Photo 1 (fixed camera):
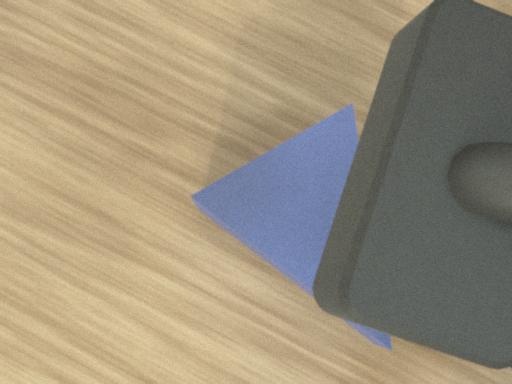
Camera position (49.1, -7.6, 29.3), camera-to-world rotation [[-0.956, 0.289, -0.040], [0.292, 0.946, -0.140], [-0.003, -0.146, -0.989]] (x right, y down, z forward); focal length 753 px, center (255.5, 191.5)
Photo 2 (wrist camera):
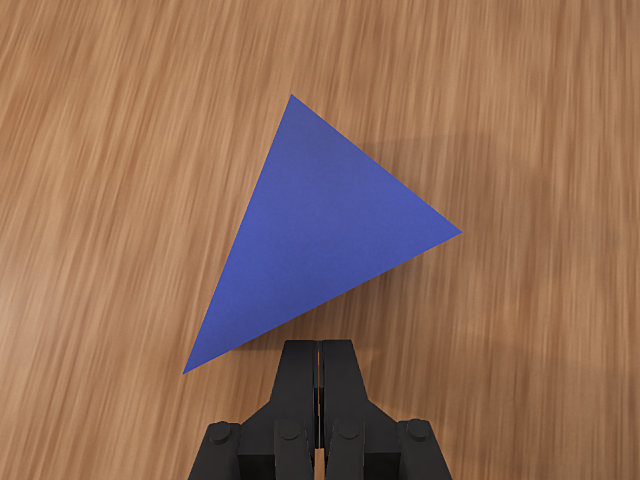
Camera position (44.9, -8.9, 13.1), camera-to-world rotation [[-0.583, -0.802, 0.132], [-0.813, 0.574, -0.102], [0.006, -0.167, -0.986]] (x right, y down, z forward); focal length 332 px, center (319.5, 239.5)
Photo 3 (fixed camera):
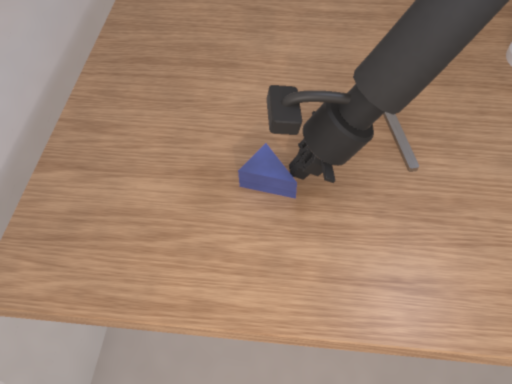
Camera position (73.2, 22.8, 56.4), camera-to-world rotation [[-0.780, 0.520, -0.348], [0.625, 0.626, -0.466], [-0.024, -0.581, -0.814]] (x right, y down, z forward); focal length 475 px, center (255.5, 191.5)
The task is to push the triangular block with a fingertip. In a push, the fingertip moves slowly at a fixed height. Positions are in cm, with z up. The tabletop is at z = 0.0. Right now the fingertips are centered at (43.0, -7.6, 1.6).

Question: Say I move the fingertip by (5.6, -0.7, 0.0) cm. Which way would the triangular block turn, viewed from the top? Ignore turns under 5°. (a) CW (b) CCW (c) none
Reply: a

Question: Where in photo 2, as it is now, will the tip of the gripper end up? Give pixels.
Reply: (240, 220)

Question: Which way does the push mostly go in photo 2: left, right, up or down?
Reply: up
